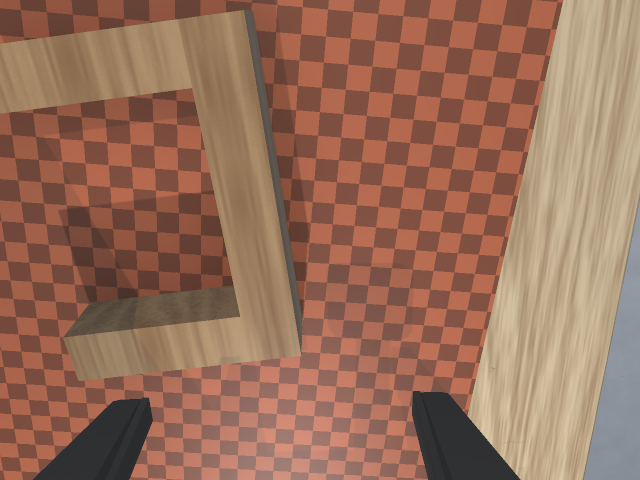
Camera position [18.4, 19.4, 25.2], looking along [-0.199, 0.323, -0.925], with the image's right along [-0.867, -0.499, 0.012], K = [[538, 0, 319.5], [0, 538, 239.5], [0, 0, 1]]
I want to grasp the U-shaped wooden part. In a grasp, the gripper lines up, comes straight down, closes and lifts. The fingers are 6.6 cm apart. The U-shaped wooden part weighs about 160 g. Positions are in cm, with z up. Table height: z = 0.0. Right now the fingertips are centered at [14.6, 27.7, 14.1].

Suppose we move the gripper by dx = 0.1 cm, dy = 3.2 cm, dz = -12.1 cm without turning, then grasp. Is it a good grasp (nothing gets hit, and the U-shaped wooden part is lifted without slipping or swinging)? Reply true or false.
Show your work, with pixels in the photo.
Open fingertips: [192, 286] and [330, 283]
Their height above the table: 2.1 cm
Way in: clear.
The fingers overlap it by 1.3 cm from their tips.
Width at the pads: 2.5 cm
Once gripped, the pads press on it about 5° from head-on.
Weight: about 160 g
Center of mass: [189, 204], 5.3 cm horizontally from the middle of where it's gripped
The pads can hold that.
Answer: true

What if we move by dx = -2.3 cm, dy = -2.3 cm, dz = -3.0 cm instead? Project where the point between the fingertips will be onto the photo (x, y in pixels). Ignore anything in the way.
[393, 314]

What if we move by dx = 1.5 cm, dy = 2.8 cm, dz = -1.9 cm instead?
[195, 409]

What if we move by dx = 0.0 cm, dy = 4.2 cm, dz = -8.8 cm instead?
[246, 338]
